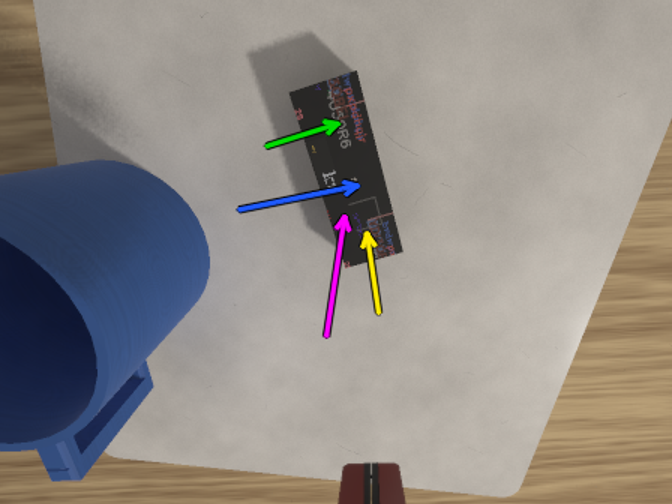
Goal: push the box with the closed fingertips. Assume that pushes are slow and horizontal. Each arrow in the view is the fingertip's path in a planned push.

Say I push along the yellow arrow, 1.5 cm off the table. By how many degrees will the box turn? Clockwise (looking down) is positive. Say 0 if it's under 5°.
0
